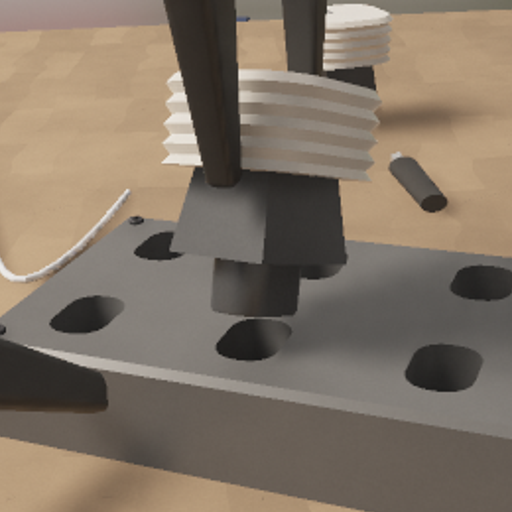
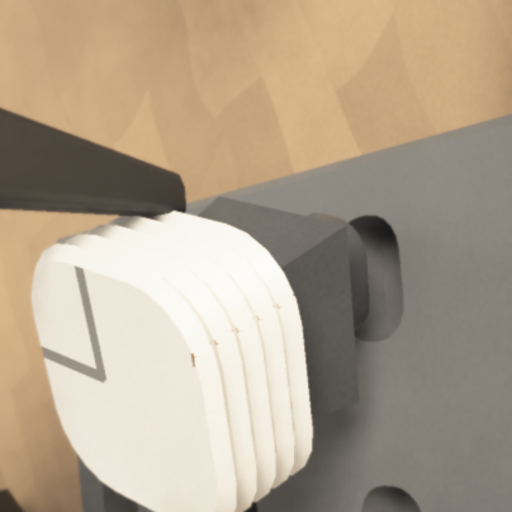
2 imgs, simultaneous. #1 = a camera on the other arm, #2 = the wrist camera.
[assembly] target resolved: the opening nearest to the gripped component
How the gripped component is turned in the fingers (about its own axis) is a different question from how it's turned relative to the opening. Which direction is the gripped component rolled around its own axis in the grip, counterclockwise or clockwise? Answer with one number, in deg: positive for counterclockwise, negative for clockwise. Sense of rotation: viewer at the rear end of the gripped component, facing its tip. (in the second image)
-20
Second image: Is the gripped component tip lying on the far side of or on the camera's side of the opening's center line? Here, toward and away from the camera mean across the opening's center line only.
far side
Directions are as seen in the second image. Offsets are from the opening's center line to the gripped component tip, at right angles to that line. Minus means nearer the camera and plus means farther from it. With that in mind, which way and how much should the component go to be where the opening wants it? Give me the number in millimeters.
-0.6 mm
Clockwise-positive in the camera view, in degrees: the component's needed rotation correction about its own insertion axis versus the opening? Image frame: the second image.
-20°
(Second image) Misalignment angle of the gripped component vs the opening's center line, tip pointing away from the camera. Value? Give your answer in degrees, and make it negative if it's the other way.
2
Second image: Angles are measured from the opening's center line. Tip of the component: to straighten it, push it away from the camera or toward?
Toward
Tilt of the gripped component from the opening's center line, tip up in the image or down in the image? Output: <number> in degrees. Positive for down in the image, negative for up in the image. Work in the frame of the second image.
-20
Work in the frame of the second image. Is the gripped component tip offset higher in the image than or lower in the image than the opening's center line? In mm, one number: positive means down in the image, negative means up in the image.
-1.4
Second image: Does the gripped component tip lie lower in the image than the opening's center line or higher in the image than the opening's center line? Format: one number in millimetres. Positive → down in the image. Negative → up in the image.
-1.4
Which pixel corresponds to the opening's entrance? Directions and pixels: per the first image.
(254, 338)
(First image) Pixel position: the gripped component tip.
(253, 312)
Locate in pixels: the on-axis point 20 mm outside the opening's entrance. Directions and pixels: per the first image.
(252, 250)
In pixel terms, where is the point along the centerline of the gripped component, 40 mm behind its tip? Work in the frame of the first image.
(273, 109)
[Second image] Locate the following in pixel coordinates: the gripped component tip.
(335, 272)
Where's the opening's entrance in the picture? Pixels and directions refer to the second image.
(368, 278)
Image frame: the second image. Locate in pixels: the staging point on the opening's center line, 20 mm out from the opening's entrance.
(276, 283)
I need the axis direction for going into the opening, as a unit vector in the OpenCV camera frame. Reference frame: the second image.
[0.75, -0.09, 0.66]
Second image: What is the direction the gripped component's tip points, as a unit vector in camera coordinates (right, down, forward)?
[0.66, -0.42, 0.62]
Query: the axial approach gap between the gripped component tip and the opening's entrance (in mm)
7.0 mm
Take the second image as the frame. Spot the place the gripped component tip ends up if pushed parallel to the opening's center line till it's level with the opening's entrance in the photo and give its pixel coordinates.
(365, 270)
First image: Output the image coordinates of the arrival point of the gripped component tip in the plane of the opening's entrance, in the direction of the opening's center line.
(254, 342)
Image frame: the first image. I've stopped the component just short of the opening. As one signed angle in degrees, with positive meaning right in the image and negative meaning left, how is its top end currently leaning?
7°
